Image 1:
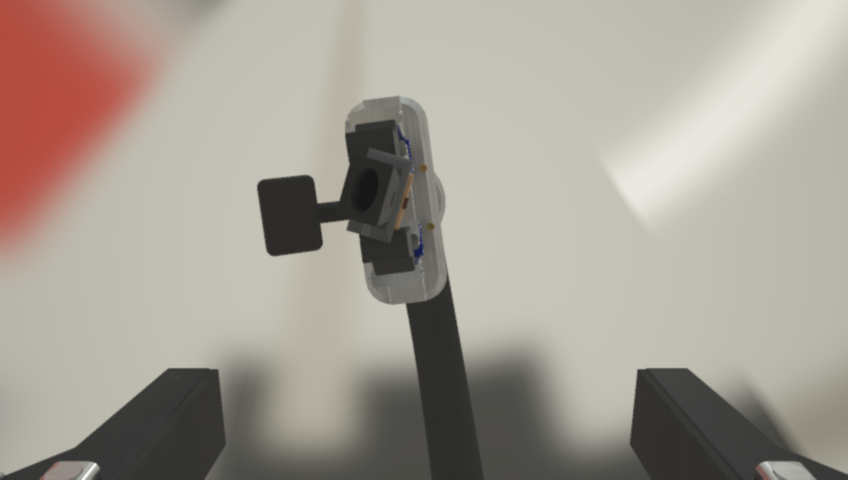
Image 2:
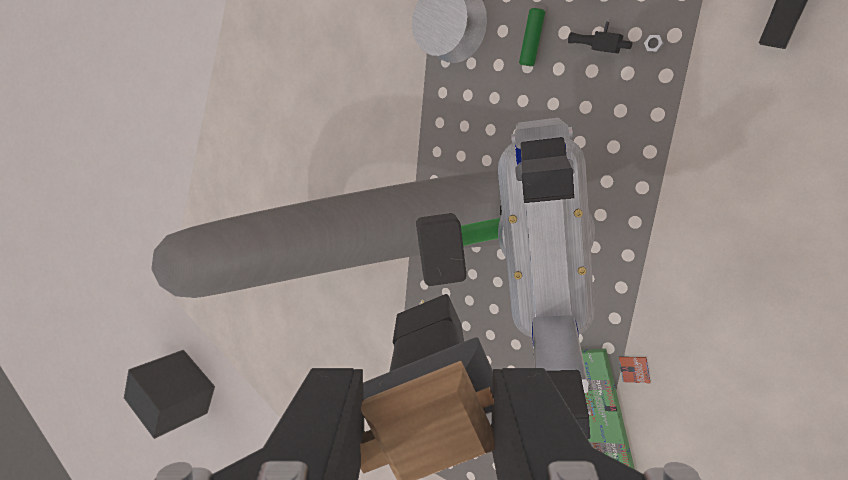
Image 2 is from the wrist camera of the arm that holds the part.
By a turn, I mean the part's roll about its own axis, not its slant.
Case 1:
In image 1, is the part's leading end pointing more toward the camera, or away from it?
Toward
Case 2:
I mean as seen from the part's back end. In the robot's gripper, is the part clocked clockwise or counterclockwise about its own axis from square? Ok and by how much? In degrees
Counterclockwise, 23.6°
